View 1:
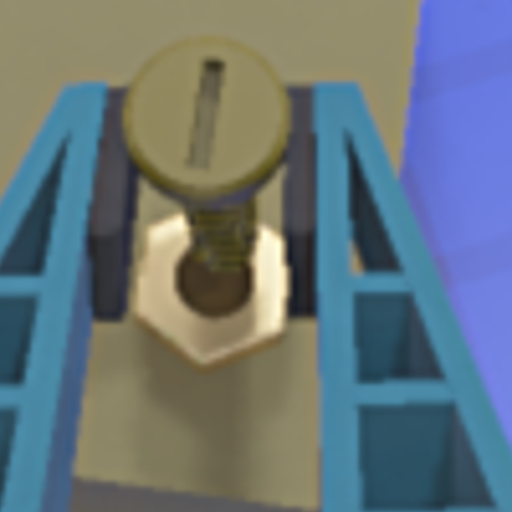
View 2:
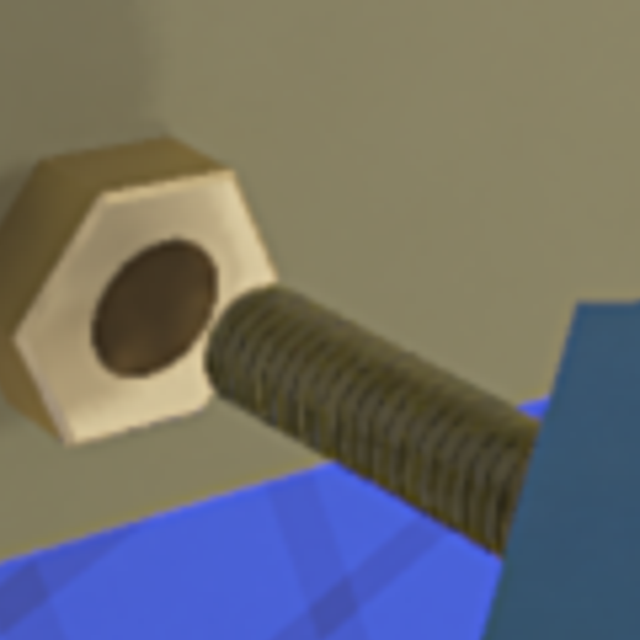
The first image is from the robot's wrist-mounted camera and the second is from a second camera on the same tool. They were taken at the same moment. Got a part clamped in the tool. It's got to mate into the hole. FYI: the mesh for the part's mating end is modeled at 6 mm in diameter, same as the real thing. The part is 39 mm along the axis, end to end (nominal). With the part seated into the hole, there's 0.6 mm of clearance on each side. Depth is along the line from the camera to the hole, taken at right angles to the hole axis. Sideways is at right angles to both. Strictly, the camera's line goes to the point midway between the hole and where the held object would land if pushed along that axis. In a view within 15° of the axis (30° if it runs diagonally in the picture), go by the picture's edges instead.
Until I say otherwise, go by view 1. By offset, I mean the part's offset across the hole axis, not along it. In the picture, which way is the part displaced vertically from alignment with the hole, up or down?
Up
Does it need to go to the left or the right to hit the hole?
left
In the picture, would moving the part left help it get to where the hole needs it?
Yes
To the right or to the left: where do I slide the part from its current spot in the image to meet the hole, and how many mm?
To the left, 1 mm
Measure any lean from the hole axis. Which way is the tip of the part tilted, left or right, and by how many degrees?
Right, 2 degrees
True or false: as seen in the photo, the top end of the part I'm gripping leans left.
True
